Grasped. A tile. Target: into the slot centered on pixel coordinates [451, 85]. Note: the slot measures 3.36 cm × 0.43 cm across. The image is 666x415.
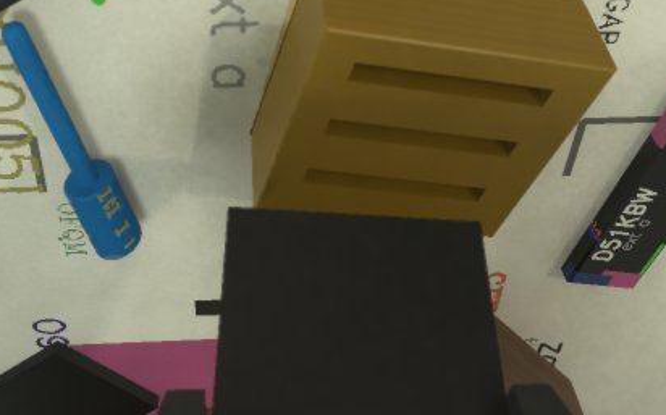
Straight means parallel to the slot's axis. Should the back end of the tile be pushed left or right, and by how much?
Right, 6°
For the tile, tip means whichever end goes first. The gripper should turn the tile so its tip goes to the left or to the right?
So the tip goes to the left.
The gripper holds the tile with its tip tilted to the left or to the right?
The tip is tilted to the right.
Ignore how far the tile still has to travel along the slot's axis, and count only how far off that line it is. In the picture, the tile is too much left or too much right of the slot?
Too much left
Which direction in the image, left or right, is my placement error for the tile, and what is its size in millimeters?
Left, 18 mm
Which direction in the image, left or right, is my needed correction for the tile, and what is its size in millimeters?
Right, 18 mm
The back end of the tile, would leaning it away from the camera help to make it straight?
No
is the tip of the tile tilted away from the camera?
no
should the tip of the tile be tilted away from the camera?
yes
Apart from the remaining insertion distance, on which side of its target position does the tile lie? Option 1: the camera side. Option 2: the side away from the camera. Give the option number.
1
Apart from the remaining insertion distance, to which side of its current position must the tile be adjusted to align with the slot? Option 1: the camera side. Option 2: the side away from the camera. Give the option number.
2
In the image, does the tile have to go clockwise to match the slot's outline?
Yes.
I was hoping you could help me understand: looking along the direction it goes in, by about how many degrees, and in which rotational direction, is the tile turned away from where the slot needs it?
11° counterclockwise
